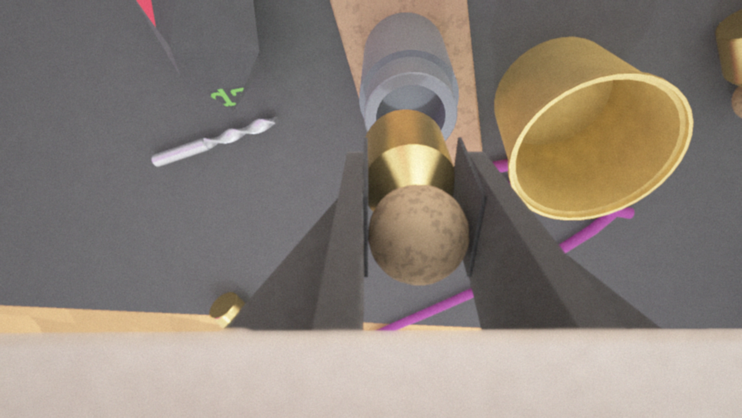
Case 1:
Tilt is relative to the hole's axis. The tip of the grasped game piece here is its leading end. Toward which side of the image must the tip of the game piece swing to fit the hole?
Right
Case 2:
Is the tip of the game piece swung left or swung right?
It's swung left.
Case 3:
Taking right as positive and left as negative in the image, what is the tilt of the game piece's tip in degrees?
-2°
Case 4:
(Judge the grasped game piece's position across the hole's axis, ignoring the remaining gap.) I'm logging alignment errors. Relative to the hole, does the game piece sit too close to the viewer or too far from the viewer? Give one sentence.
It sits too close to the viewer.
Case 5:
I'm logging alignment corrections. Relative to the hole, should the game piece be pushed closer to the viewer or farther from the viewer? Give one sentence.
It should be pushed farther from the viewer.
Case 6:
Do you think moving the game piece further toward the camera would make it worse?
Yes
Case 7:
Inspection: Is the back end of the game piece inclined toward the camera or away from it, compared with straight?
The back end is inclined 5° toward the camera.
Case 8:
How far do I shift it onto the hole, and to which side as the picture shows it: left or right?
2.6 mm to the right
